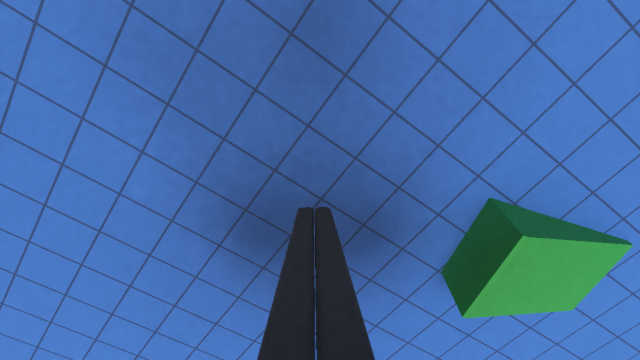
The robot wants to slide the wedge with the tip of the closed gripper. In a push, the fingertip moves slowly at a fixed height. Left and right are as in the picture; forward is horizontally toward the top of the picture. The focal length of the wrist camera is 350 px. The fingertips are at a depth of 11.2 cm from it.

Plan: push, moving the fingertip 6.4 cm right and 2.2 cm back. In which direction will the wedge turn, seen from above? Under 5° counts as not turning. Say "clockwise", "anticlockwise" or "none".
none

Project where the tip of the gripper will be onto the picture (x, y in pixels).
(497, 270)

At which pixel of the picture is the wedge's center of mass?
(525, 265)

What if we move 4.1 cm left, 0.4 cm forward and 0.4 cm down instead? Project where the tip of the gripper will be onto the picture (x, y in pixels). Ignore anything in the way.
(186, 204)
